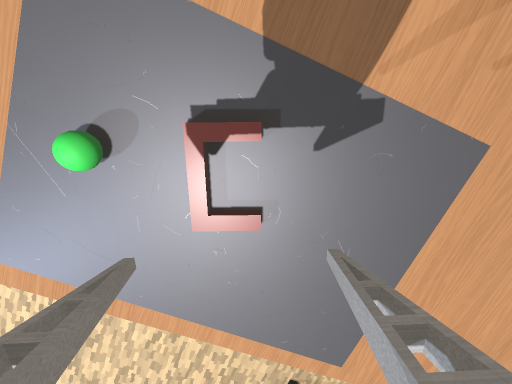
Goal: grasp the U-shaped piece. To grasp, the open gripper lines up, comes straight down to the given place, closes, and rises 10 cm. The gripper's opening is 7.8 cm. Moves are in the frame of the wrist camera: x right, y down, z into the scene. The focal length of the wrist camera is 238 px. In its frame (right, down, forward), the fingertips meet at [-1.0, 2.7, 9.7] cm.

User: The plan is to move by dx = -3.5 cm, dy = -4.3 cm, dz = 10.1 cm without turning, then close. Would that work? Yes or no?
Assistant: Yes

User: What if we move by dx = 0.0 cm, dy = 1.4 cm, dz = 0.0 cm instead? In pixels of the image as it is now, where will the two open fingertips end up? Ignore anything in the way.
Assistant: [136, 297] and [327, 288]

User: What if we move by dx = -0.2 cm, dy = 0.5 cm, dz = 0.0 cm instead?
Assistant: [131, 274] and [323, 265]

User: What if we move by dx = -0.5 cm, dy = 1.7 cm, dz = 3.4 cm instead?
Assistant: [158, 275] and [300, 269]

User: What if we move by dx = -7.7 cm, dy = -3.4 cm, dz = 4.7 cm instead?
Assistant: [46, 182] and [176, 177]

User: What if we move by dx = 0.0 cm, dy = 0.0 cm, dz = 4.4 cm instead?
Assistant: [173, 240] and [304, 234]

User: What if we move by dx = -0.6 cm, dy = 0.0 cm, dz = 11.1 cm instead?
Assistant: [192, 225] and [282, 221]

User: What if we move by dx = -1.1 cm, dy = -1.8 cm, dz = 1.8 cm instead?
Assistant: [130, 215] and [292, 208]

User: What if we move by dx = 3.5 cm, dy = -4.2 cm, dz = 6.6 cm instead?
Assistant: [234, 172] and [348, 168]
